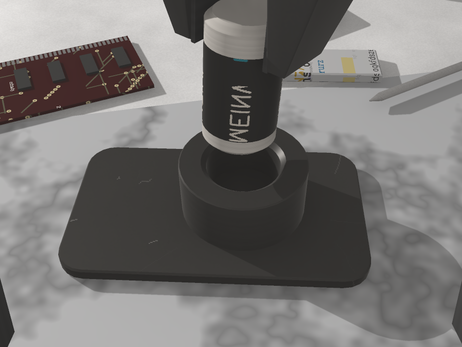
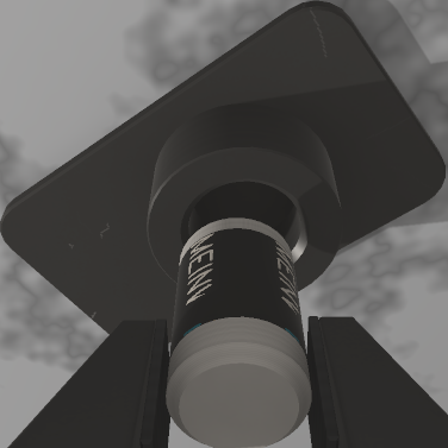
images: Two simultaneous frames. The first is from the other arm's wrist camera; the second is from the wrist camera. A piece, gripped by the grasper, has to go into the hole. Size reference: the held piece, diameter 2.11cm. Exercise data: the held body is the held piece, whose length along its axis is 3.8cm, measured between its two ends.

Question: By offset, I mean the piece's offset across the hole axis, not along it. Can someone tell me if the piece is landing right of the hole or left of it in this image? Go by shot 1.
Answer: It's landing left of it.
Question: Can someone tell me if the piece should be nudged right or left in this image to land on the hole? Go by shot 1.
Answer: It should be nudged right.
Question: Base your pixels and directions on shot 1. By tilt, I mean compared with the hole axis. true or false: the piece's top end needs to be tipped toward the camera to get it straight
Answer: true
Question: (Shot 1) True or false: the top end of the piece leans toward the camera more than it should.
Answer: False
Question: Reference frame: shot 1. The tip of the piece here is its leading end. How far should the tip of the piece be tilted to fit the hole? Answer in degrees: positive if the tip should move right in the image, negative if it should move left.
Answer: +3.3°
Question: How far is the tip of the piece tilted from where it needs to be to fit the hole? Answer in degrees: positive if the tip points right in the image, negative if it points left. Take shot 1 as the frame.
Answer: -3.3°
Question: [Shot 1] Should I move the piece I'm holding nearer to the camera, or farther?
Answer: I should move it nearer.
